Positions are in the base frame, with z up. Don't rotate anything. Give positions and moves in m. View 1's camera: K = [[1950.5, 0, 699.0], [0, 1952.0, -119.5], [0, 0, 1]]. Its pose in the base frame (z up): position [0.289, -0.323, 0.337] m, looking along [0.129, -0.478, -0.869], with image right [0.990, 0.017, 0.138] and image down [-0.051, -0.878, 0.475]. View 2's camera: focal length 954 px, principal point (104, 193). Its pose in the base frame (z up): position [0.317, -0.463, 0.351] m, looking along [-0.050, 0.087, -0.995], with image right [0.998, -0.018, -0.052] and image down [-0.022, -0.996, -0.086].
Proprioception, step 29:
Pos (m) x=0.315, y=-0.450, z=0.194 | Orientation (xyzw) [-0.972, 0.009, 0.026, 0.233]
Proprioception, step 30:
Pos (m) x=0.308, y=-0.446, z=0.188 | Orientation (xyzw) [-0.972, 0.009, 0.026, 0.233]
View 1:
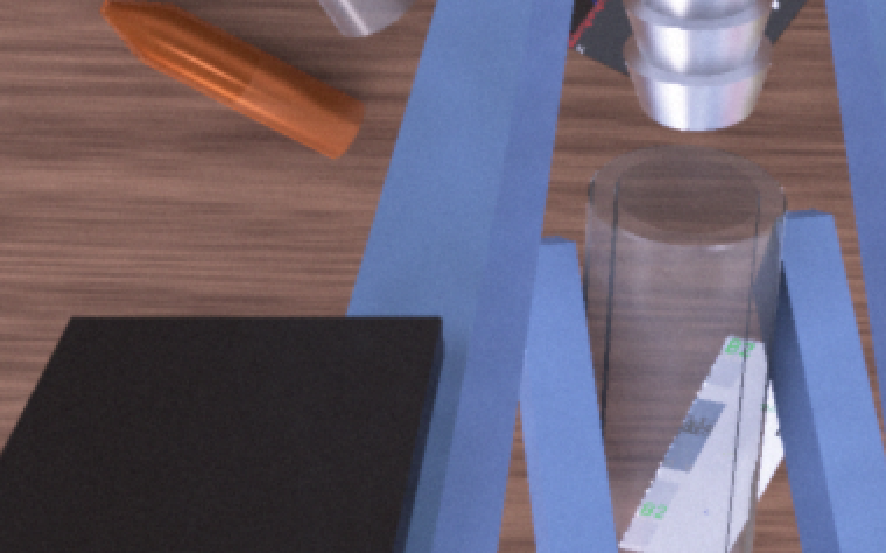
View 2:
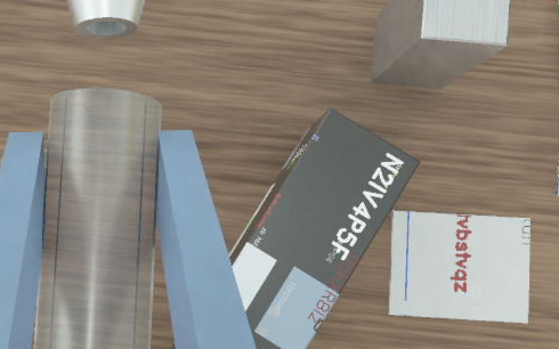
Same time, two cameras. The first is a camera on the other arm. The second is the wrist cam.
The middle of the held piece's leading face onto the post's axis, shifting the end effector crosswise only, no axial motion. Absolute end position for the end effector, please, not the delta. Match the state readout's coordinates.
x=0.308, y=-0.446, z=0.192
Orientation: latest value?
[-0.972, 0.009, 0.026, 0.233]
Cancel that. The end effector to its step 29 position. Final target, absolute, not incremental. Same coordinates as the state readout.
x=0.315, y=-0.450, z=0.194
